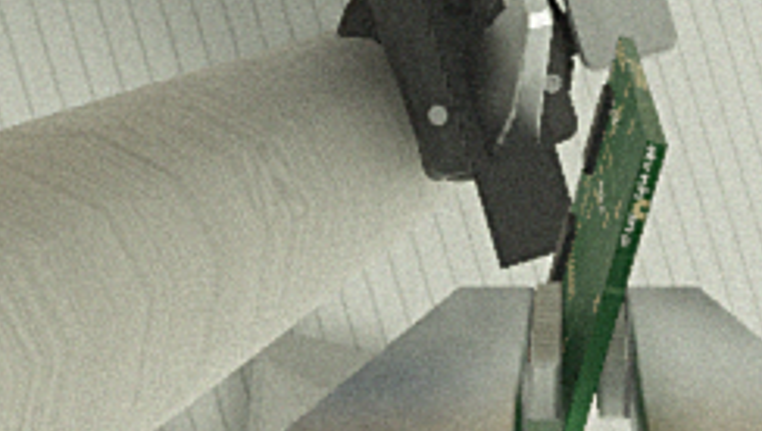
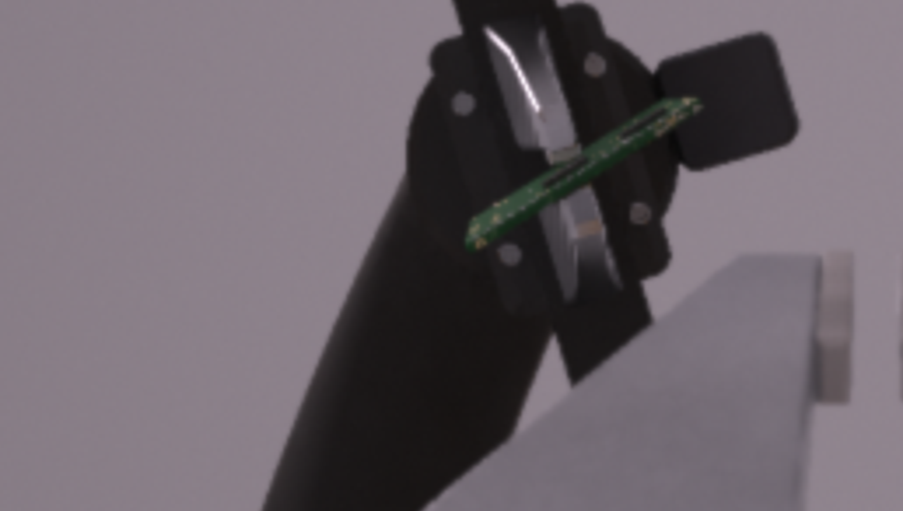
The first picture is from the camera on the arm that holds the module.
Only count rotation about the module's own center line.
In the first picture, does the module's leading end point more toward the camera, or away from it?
away
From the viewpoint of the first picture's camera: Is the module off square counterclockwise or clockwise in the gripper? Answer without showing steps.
clockwise
